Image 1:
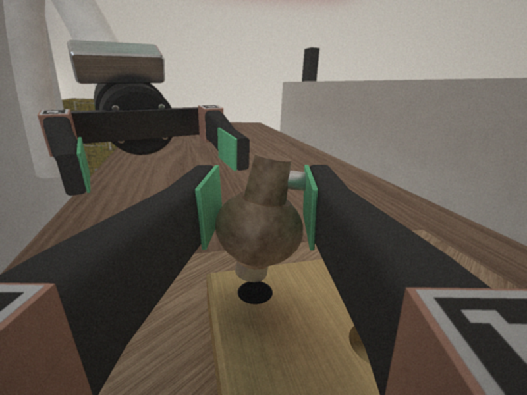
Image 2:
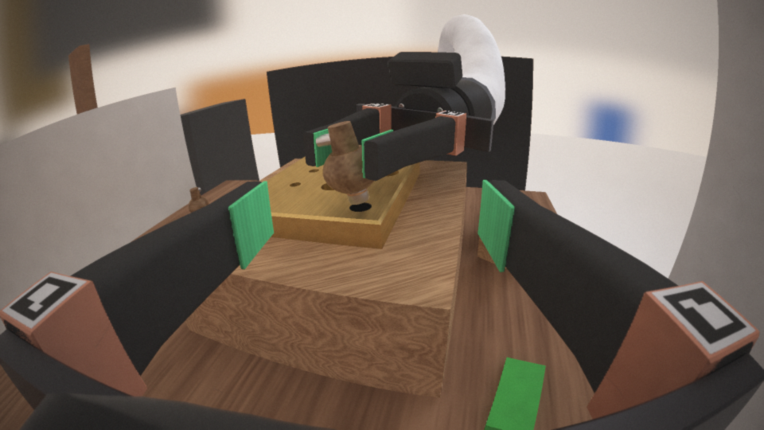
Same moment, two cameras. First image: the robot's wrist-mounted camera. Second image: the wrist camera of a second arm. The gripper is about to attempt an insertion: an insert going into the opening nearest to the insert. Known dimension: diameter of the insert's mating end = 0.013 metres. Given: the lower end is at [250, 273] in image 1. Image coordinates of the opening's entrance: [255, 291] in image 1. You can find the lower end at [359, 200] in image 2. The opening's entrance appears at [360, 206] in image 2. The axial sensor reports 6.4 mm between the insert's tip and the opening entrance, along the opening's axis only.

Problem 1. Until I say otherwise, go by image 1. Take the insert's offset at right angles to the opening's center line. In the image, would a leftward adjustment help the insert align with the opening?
No

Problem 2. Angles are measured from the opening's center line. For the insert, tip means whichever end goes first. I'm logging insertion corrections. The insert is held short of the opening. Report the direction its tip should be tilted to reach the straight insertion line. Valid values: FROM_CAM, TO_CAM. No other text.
FROM_CAM

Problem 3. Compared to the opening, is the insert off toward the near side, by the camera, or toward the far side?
Toward the far side, 3.3 mm.
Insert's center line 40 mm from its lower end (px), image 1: [269, 178]
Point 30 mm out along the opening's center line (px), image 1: [257, 224]
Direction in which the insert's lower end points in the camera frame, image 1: [-0.19, 0.94, 0.27]
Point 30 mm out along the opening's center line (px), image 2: [356, 161]
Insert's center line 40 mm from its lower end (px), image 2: [342, 137]
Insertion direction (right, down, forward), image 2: [0.06, 0.90, 0.44]
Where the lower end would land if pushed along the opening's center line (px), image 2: [360, 209]
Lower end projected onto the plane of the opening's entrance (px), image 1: [250, 286]
